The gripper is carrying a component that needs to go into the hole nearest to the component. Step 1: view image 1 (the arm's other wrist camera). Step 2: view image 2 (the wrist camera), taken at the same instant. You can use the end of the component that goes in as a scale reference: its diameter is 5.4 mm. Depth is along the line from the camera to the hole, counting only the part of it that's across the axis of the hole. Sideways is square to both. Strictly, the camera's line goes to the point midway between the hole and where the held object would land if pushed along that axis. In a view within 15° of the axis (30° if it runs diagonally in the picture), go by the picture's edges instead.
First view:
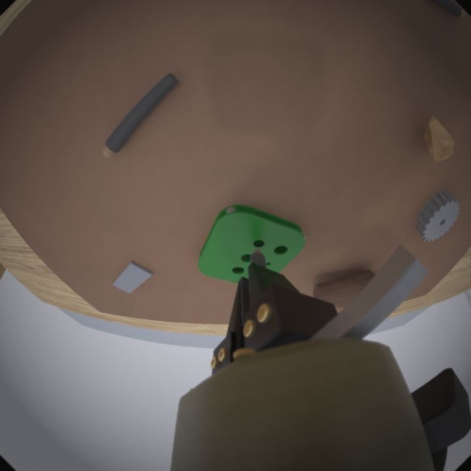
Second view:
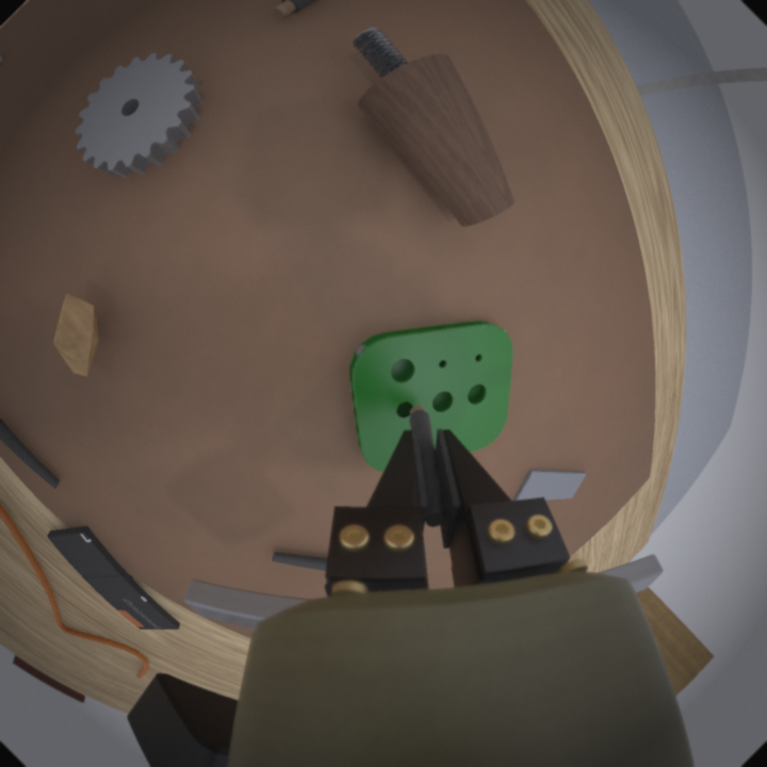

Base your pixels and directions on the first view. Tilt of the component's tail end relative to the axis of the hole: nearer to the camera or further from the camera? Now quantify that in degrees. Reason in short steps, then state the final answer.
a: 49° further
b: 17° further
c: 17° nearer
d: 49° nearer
If it were straight, the component would be seen about 51° from end-on
It's seen about 34° from end-on
Its tail end leans 51 - 34 = 17° nearer to the camera, so its tip points further from the camera
Answer: c

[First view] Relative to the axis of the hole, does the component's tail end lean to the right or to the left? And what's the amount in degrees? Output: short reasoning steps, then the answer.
Tip at (256, 252)
10 mm back along its center line: (258, 263)
If it were straight, that would be at (257, 266)
The difference has a component of 1.1 px to the right
At about 1.85 px/mm, that's 1.1 / 1.85 = 0.6 mm
Its tail end leans asin(0.6 / 10) = 3° that way, so its tip points to the left
Answer: right, 3°

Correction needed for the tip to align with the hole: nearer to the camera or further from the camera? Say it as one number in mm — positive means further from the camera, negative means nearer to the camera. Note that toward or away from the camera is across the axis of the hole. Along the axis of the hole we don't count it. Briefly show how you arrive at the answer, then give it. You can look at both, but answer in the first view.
The first view: tip at (256, 252), hole at (258, 243)
The second view: tip at (418, 411), hole at (405, 409)
Let g be the gap along the axis, d the offset away from the first view's camera, and s the offset to the right in the first view
s ≈ -1.5 mm
In the first view it looks 5.0 mm out along the axis: 0.75 g + 0.66 d + 0.01 s = 5.0
In the second view it looks 3.4 mm across the axis (right is positive): 1.0 d + 0.01 s = 3.4
Solving: g = 3.7 mm, d = 3.4 mm
Answer: -3.4
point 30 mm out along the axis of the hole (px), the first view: (262, 290)
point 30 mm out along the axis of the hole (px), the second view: (439, 454)
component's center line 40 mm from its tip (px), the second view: (431, 496)
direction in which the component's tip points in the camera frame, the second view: [0.00, -0.48, 0.88]
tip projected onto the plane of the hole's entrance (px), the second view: (414, 406)
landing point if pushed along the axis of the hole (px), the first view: (256, 247)

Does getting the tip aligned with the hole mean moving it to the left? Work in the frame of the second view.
yes
